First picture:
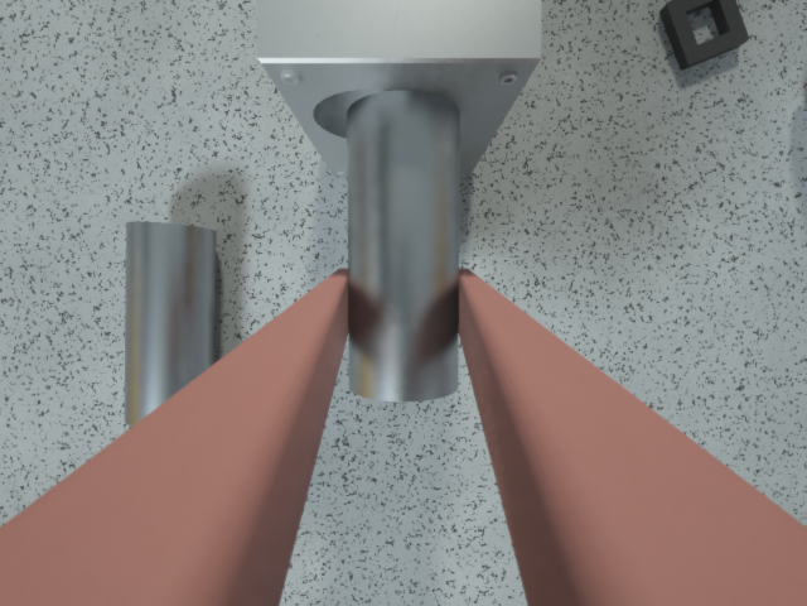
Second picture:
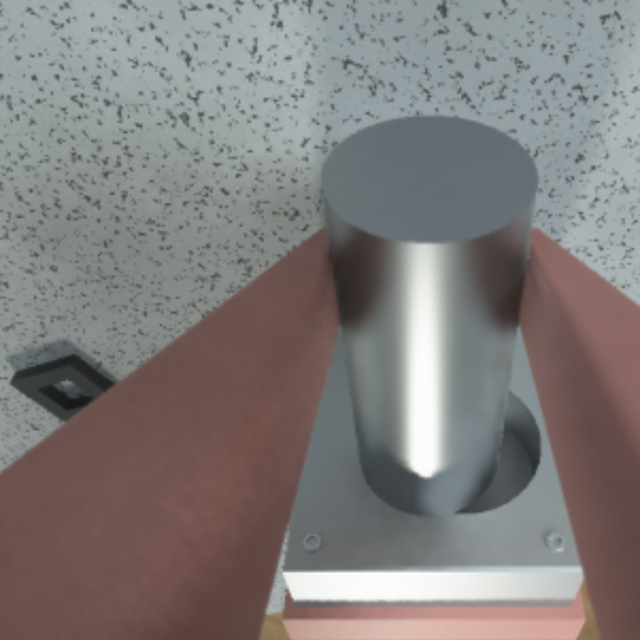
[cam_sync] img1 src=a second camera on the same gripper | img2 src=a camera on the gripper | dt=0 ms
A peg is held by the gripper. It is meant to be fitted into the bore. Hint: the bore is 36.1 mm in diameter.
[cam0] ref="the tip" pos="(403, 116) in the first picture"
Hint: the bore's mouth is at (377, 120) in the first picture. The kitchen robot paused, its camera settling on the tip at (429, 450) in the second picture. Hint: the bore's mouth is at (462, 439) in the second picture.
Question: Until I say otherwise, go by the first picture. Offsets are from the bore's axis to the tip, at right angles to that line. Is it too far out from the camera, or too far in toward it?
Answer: Too far in toward the camera, 3.3 mm.
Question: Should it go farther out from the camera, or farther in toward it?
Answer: Farther out from the camera, 3.3 mm.
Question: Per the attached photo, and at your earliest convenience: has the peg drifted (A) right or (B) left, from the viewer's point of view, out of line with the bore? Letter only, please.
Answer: A
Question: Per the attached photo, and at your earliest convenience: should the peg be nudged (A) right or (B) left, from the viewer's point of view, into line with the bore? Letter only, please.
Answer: B
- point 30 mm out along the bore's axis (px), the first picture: (377, 225)
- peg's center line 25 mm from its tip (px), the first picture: (403, 207)
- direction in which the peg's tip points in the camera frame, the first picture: [0.00, -1.00, -0.06]
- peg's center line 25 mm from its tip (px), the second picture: (429, 383)
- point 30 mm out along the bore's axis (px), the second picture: (467, 358)
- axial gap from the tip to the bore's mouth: 0.4 mm
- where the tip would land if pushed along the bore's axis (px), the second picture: (429, 451)
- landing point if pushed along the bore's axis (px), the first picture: (403, 115)
